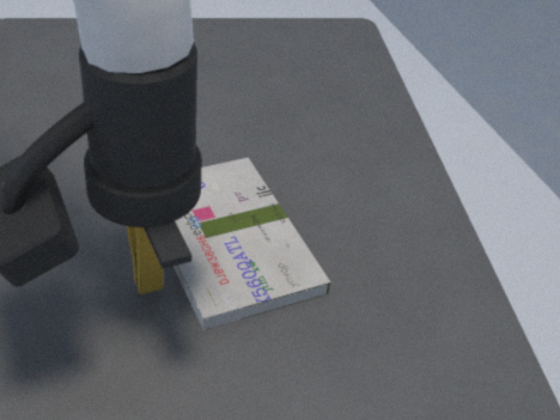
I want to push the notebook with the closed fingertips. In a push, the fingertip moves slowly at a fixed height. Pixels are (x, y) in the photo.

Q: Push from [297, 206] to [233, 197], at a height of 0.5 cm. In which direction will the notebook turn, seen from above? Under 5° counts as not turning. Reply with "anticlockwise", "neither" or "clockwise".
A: anticlockwise
